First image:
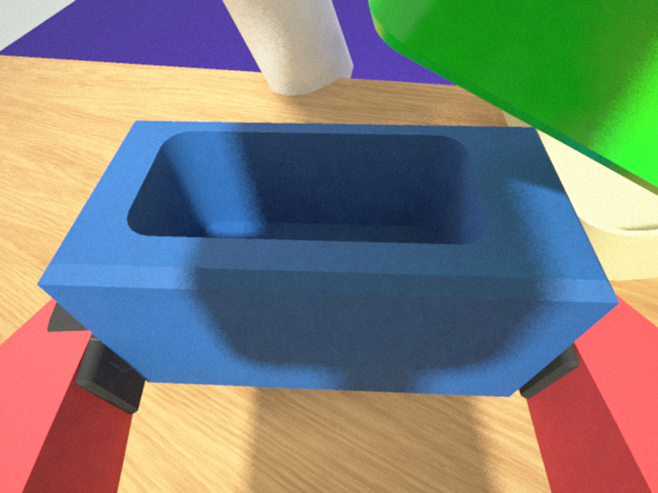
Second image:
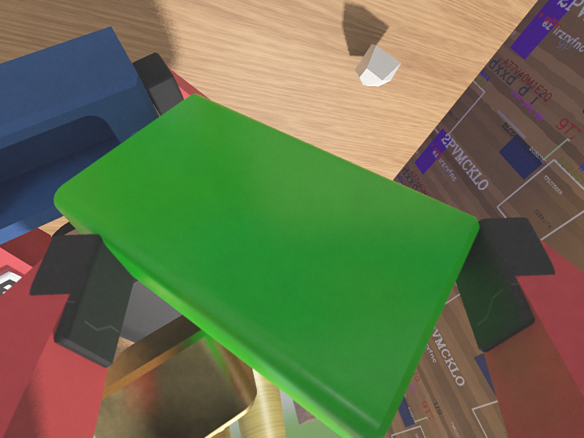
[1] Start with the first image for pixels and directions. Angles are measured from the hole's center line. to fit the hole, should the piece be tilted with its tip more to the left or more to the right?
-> right
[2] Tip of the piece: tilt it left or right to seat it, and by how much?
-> Right by 26°
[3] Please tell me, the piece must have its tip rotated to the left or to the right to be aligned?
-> To the right.
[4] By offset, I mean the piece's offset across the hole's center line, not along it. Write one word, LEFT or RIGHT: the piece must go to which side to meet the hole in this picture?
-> LEFT
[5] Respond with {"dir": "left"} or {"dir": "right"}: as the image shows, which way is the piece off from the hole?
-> {"dir": "right"}
